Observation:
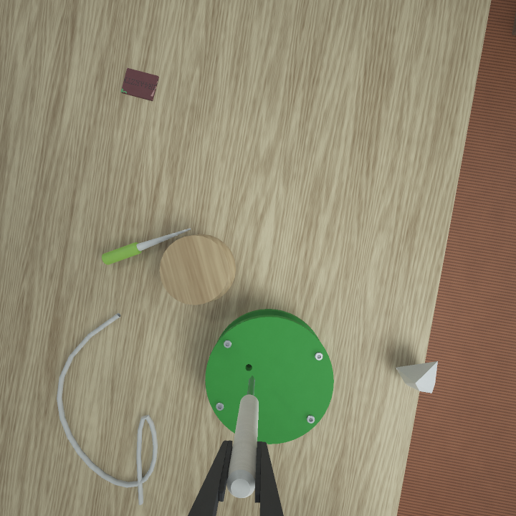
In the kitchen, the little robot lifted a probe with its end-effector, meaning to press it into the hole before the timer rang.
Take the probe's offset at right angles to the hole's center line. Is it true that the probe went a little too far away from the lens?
No

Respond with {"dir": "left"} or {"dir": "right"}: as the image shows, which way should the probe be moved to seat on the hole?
{"dir": "left"}
